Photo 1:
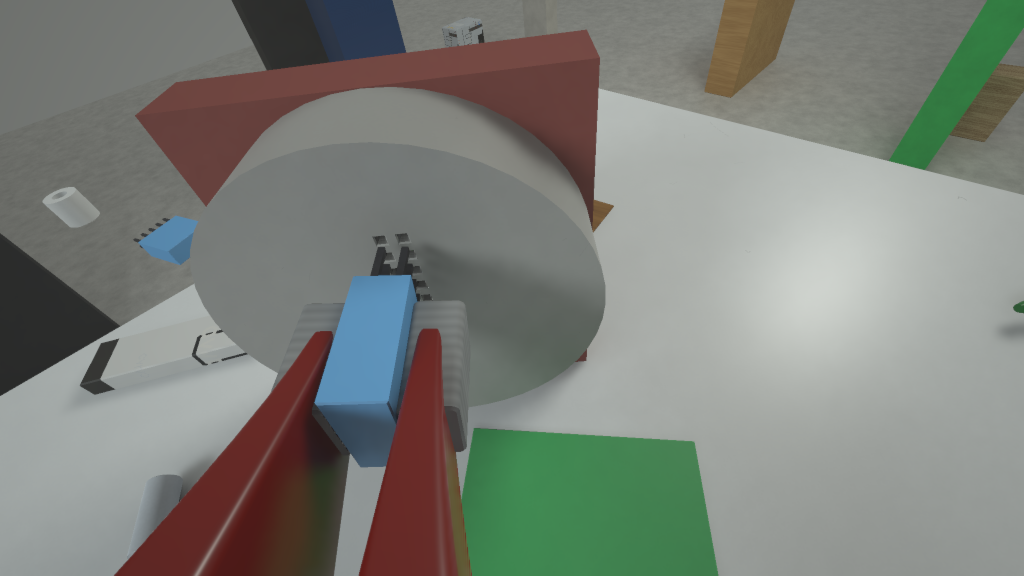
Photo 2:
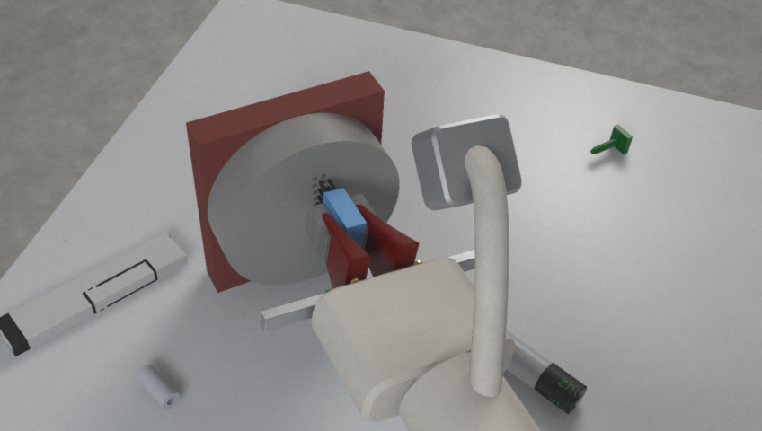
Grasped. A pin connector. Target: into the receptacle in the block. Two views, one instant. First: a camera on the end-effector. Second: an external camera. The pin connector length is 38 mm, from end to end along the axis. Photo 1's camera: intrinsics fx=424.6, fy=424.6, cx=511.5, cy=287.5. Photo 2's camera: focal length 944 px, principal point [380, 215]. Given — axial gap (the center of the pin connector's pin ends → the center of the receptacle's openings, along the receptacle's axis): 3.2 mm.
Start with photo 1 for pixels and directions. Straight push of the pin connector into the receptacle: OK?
No. Twist the pin connector 6° counterclockwise, as seen from its back end. Then guide it straight in.

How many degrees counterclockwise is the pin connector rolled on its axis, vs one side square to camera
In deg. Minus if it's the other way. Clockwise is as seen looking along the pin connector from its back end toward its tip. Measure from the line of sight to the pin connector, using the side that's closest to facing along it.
+18
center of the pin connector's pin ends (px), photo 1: [402, 281]
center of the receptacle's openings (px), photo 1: [405, 271]
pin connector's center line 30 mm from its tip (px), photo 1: [380, 397]
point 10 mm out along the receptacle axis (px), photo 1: [399, 303]
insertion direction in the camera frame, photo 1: [-0.03, -0.74, 0.68]
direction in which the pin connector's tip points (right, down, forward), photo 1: [-0.03, -0.74, 0.68]
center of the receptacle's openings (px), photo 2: [320, 191]
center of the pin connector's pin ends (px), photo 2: [322, 195]
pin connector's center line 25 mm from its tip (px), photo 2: [342, 226]
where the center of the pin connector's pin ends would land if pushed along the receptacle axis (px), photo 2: [319, 191]
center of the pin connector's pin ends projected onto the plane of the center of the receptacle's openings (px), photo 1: [404, 272]
